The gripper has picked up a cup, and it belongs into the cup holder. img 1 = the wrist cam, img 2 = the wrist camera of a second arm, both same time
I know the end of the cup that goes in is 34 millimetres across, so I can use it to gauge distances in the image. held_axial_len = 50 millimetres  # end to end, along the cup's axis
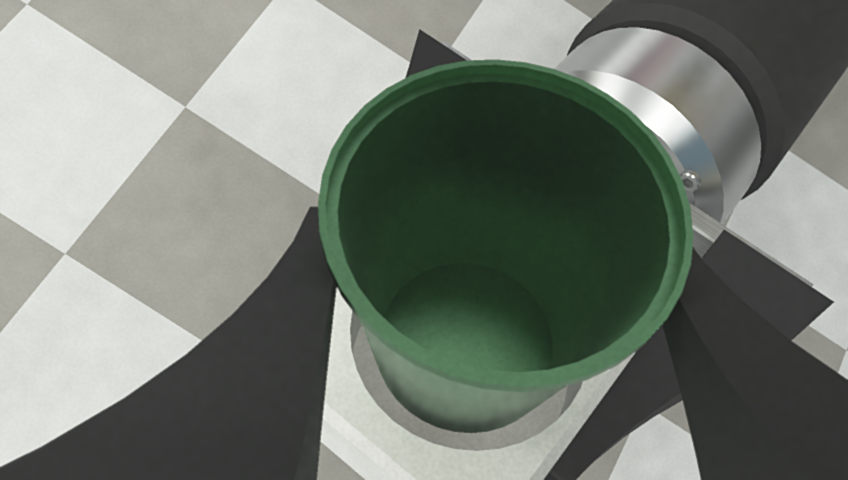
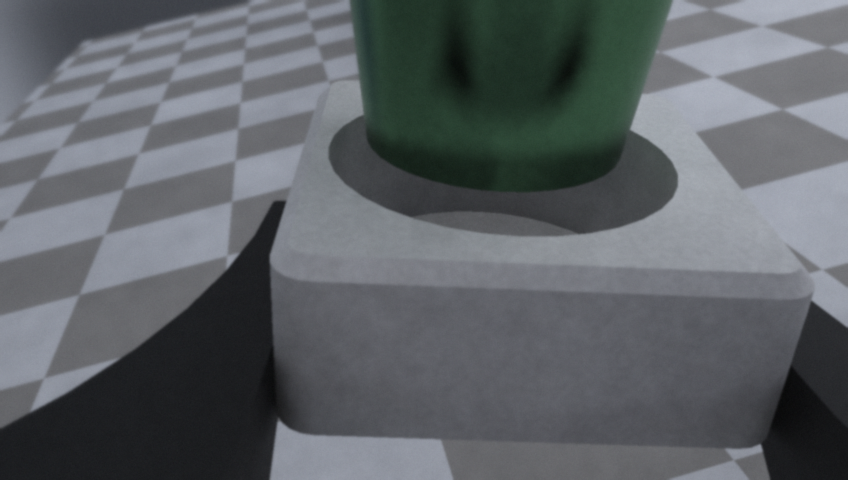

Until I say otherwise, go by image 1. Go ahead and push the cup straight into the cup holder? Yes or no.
Yes. It's lined up and straight, so guide it straight in.
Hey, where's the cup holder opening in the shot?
(470, 330)
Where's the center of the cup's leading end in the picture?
(466, 342)
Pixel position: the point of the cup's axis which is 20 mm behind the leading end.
(479, 298)
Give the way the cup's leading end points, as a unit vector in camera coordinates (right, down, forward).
[-0.06, 0.47, 0.88]
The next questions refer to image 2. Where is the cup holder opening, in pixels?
(501, 154)
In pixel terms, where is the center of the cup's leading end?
(492, 137)
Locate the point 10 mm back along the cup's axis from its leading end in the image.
(499, 64)
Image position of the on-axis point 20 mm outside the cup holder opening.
(517, 0)
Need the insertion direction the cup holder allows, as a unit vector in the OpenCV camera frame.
[-0.05, 0.88, 0.48]
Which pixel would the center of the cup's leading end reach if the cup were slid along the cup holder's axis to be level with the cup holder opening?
(492, 145)
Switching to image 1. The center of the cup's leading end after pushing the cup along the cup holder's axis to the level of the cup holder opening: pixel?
(465, 344)
